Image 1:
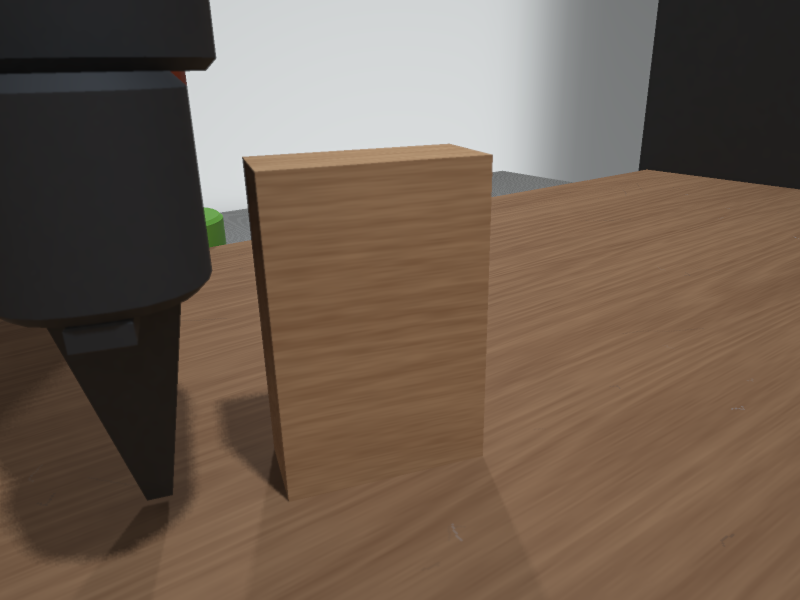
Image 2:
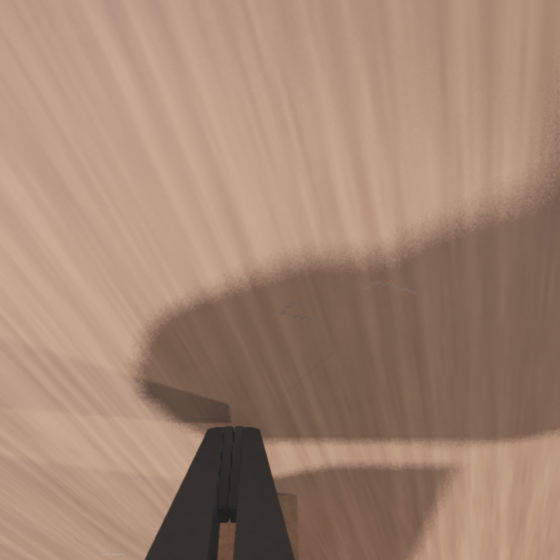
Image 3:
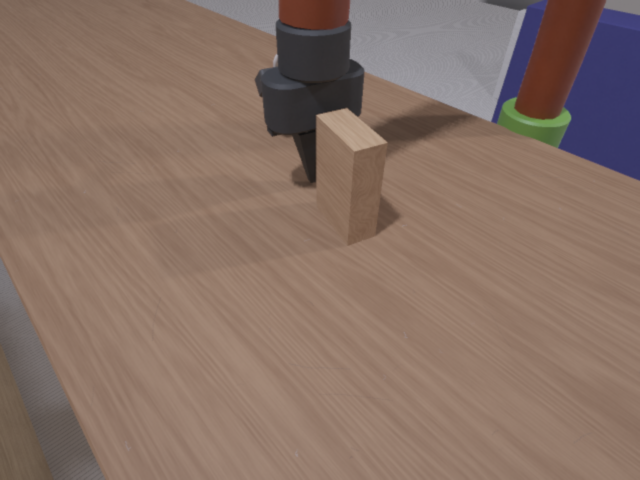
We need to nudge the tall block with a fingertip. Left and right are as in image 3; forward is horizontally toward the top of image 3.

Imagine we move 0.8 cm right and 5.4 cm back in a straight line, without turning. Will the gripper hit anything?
Yes.
